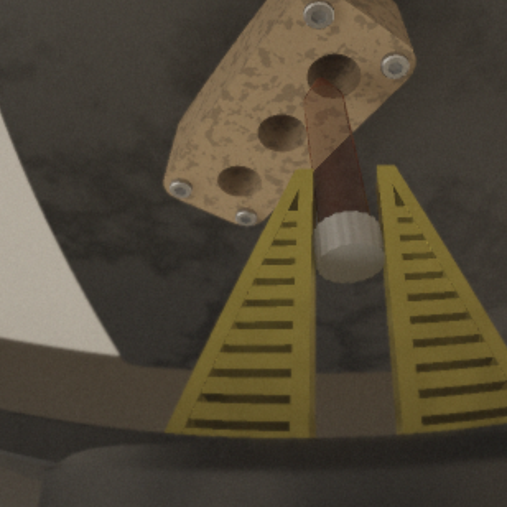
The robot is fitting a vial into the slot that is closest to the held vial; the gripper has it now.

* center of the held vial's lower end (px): [320, 81]
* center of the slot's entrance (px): [334, 76]
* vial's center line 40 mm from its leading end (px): [344, 218]
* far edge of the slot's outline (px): [335, 98]
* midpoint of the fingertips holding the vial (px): [345, 180]
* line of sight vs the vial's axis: 35°
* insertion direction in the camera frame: [-0.08, -0.72, 0.69]
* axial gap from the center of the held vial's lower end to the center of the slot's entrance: 2 mm
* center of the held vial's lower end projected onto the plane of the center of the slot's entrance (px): [320, 75]
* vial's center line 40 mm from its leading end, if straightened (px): [328, 219]
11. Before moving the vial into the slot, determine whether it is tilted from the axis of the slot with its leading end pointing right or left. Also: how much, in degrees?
left, 4°
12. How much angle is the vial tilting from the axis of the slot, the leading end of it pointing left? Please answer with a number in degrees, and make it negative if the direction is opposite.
4
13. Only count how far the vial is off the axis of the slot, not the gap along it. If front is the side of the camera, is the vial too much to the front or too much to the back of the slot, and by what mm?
Too much to the front, 1 mm.
